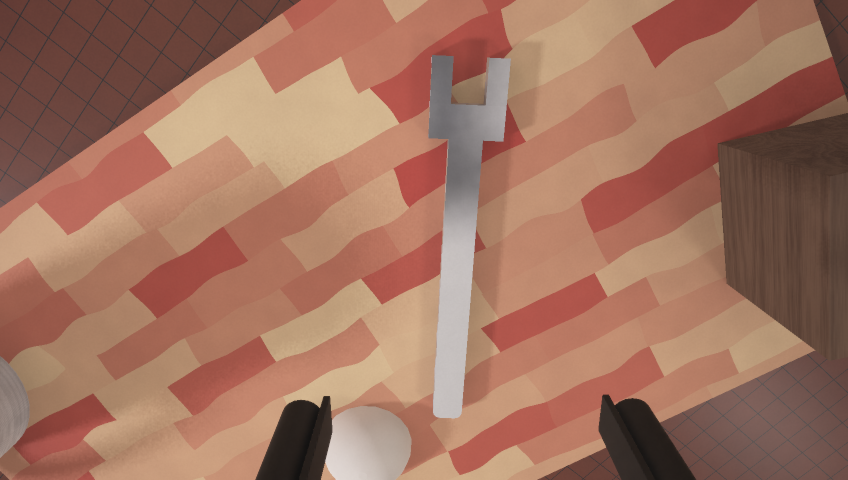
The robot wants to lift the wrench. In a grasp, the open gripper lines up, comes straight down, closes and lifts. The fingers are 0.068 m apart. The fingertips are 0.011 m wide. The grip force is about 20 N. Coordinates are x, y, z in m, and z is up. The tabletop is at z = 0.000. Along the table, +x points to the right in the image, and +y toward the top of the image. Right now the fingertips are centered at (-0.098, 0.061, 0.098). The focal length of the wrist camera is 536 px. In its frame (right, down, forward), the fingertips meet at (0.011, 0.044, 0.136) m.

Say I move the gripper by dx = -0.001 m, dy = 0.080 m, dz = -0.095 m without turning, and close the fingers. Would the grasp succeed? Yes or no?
Yes
